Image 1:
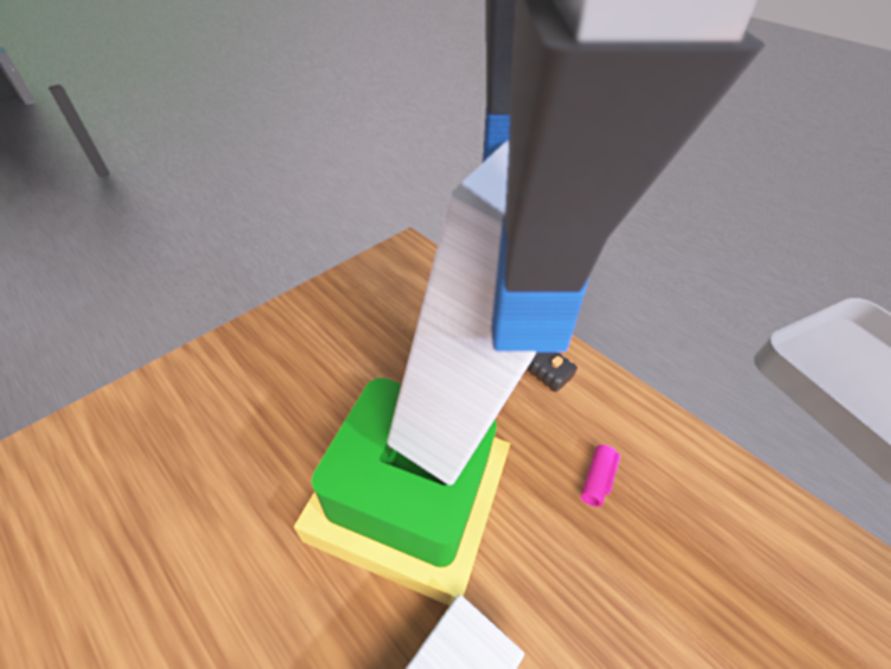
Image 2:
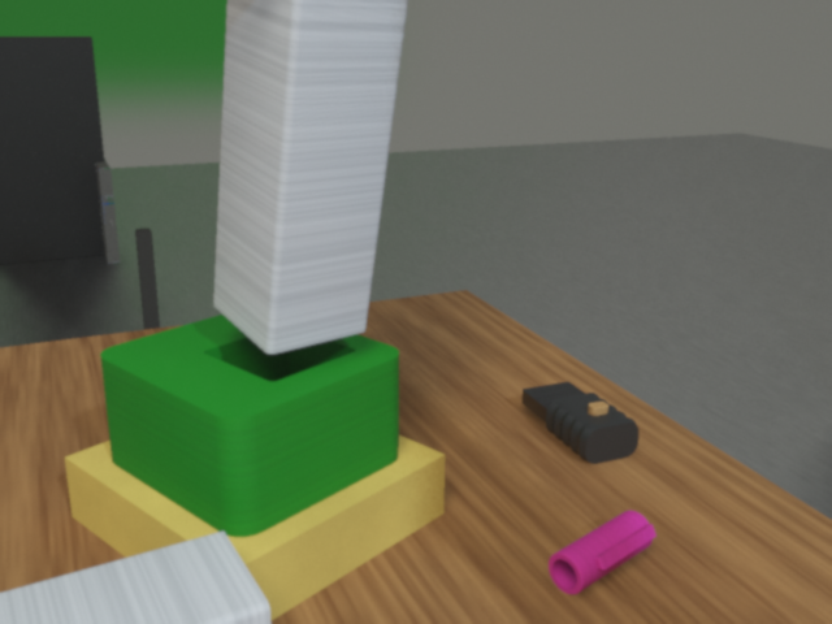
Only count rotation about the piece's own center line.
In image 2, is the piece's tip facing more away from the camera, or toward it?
Away
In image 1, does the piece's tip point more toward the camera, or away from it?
Away
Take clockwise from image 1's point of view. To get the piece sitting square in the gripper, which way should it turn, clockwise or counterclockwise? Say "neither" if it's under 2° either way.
Counterclockwise
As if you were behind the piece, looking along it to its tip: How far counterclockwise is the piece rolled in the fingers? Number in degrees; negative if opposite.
-29
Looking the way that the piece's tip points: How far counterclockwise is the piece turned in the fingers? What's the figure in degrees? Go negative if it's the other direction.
-29
